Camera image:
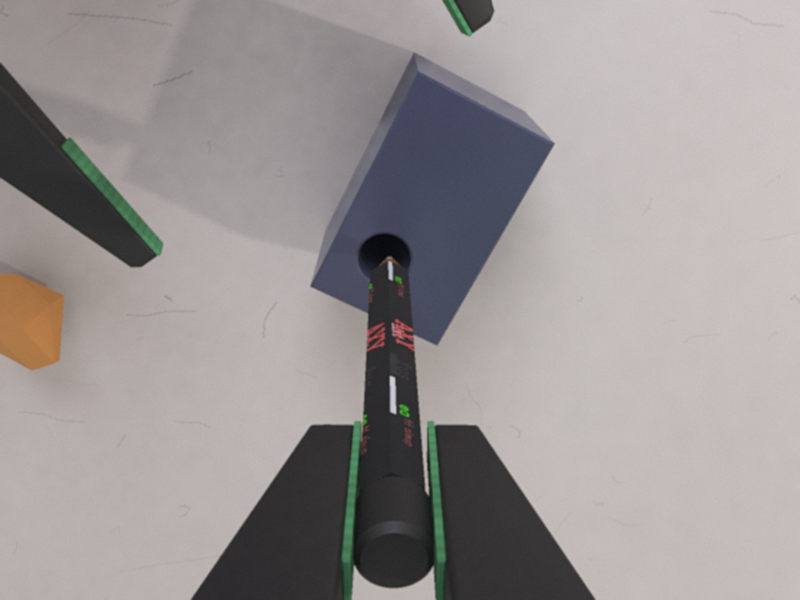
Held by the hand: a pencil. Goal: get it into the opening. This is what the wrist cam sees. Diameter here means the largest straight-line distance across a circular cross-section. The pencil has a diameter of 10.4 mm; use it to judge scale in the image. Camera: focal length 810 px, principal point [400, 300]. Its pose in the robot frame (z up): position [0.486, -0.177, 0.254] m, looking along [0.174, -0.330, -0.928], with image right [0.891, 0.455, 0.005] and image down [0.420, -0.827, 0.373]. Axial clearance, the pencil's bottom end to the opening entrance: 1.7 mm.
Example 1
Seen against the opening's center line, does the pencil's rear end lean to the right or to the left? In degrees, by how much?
1° right
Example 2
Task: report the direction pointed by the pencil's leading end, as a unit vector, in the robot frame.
[-0.01, -0.01, -1.00]
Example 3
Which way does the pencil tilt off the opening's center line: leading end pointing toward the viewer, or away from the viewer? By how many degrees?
0°
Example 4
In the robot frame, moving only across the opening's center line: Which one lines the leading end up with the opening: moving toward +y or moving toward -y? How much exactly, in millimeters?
1.4 mm -y
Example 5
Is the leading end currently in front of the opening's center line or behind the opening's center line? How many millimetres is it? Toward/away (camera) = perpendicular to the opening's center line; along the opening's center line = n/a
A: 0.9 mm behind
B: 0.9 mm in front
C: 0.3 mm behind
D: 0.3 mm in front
B
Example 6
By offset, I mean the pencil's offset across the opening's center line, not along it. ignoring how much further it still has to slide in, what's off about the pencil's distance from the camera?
it's too close
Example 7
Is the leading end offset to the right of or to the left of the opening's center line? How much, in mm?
1.3 mm right
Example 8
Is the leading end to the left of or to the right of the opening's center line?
Right
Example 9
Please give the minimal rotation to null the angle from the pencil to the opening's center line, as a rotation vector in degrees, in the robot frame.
[0, -1, 0]
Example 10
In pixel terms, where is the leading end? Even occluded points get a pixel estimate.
[389, 258]
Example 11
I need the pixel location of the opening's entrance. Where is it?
[384, 259]
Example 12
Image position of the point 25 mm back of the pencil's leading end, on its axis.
[390, 294]
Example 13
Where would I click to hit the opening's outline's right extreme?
[410, 260]
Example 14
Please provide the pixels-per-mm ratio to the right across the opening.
3.9
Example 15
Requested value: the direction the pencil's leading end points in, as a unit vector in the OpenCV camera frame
[-0.02, -0.37, 0.93]
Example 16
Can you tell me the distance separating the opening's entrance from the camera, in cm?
21.0 cm
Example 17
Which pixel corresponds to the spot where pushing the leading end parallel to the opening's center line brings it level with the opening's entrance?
[389, 256]
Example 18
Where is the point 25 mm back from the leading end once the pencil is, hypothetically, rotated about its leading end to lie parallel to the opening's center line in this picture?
[388, 294]
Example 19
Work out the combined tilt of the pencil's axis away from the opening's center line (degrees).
1
